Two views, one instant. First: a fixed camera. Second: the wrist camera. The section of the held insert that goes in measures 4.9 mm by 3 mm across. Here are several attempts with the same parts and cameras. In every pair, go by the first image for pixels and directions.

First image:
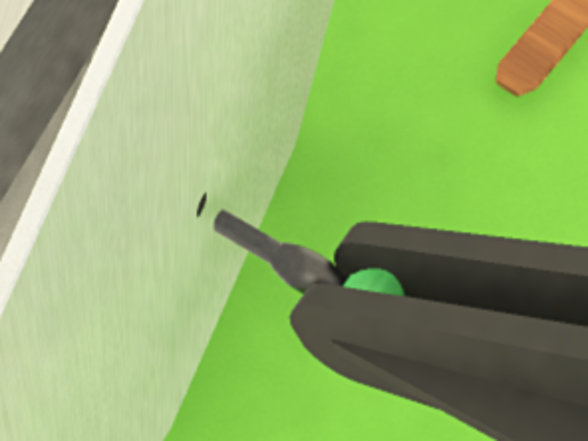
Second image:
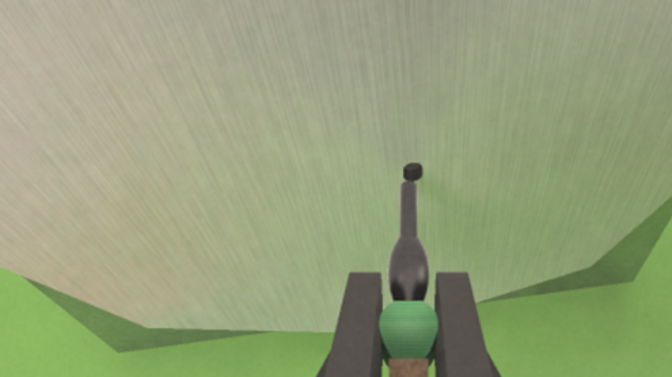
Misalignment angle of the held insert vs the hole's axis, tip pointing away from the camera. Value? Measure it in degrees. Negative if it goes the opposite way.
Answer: 4

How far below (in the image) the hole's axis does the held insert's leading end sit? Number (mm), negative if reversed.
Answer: 1.1

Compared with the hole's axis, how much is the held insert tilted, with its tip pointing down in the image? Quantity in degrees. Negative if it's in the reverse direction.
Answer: -7

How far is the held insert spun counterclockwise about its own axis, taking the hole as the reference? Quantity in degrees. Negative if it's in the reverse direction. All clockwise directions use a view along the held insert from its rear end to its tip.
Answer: -2

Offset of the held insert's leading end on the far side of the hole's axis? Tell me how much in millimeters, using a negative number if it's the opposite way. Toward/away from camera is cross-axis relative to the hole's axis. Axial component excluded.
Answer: -0.6

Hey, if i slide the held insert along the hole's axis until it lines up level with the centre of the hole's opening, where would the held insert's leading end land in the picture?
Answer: [198, 210]

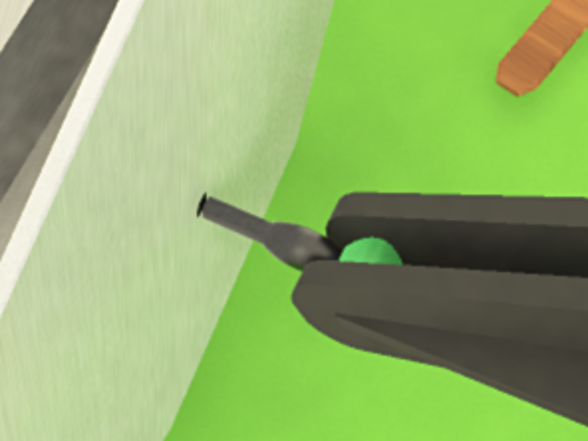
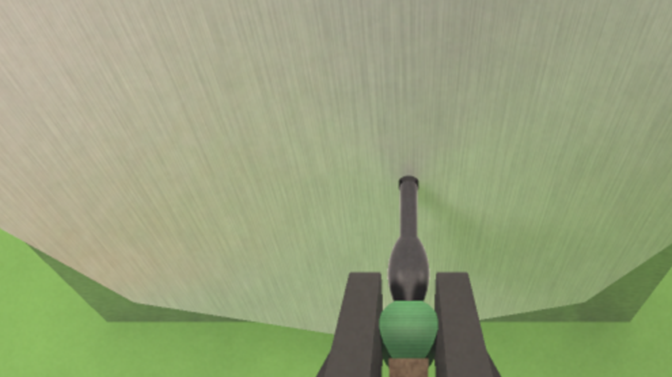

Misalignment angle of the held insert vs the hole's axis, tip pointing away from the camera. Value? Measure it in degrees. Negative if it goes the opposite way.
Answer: 0

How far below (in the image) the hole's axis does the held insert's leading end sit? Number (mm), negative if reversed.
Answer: 0.0

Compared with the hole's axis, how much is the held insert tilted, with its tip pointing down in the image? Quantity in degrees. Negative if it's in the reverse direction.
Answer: 0

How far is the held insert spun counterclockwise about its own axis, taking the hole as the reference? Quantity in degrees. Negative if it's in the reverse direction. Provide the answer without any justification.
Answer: 0

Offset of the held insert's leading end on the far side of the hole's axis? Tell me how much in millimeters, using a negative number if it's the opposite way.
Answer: 0.0

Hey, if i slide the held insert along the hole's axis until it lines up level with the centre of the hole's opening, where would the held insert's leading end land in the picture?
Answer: [201, 204]

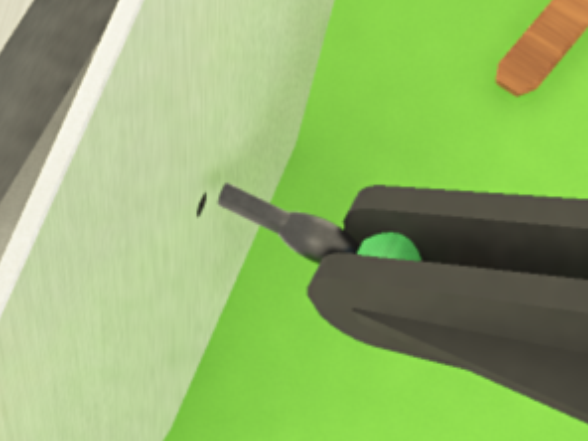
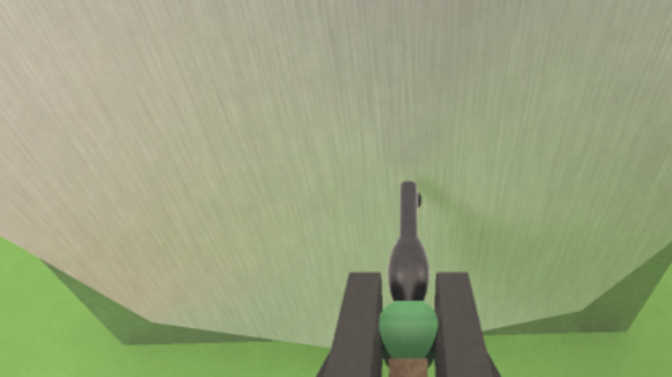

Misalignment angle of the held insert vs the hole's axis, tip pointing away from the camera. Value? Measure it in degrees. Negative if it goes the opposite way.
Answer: -2

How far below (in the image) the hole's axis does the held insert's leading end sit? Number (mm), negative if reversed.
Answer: -3.0

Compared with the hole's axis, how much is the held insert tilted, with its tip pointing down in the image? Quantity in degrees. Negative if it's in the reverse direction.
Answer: -2

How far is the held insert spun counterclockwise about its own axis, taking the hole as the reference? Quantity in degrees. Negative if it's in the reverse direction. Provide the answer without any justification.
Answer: 0

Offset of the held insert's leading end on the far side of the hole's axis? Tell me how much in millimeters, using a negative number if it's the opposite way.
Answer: -7.4

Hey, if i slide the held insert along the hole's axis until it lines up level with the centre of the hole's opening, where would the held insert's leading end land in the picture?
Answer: [200, 184]

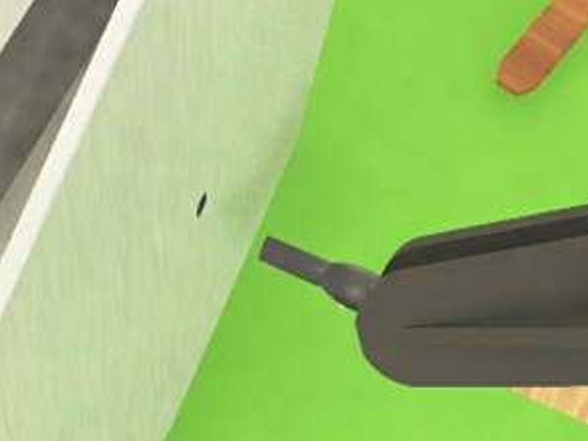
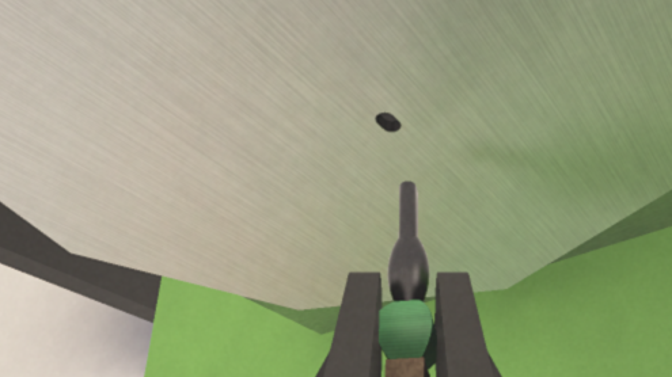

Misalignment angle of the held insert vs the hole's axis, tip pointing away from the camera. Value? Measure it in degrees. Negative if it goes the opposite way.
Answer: 0

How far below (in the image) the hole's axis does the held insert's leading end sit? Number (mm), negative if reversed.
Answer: 2.4

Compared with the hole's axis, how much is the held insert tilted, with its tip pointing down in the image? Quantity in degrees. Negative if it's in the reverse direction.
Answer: 0

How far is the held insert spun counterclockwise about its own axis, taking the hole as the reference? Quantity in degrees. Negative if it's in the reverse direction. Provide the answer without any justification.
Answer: -26

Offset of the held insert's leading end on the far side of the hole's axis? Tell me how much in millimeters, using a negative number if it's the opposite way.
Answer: 5.4

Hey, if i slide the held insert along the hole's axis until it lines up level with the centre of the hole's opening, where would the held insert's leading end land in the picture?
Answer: [201, 220]

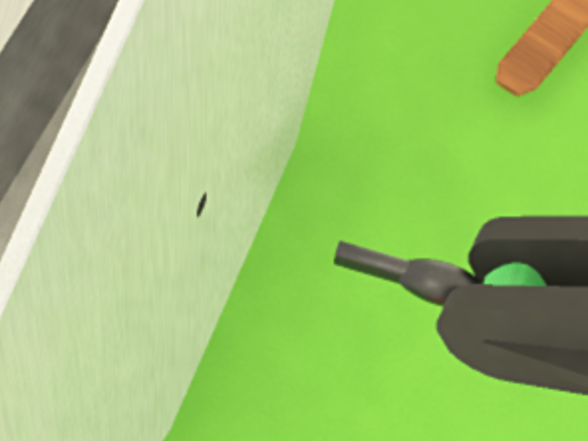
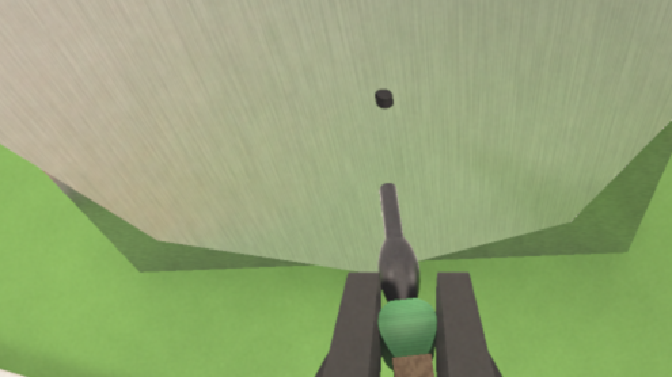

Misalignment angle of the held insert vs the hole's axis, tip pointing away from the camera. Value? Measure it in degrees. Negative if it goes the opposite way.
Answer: -2

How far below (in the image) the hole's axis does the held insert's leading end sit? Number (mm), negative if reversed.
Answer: -1.6

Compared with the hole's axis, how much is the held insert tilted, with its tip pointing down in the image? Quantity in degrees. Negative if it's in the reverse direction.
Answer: 7

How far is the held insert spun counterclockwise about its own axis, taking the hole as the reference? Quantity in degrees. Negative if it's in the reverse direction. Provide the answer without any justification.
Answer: -5

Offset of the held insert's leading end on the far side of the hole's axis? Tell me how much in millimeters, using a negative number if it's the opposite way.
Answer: -0.5

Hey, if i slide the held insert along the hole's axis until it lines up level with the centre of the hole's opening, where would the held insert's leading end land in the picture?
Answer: [205, 195]

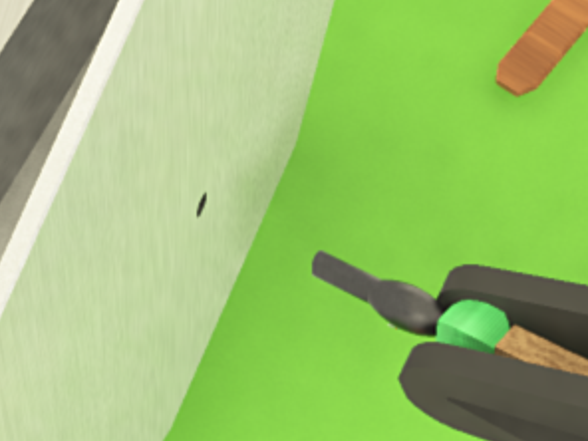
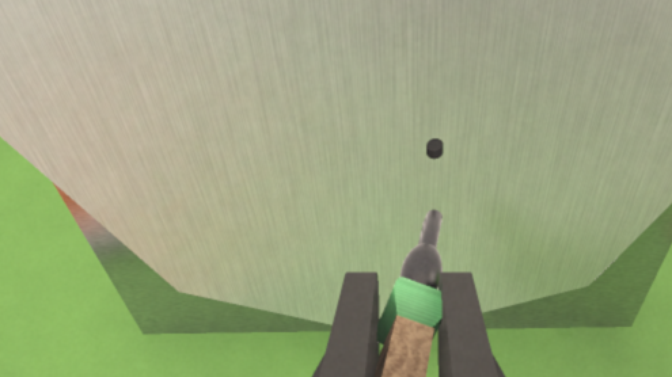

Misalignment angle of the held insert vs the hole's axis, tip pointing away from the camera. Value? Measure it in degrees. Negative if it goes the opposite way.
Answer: 16

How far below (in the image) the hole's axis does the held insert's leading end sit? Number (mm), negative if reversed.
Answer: 1.1

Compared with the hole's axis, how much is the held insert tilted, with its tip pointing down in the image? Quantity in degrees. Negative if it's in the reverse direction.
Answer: -3

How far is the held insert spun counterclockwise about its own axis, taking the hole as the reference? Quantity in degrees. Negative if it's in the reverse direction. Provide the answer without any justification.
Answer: -18

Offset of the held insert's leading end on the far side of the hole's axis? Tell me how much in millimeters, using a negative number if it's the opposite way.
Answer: -0.6

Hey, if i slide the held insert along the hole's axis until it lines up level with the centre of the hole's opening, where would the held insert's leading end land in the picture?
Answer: [198, 211]
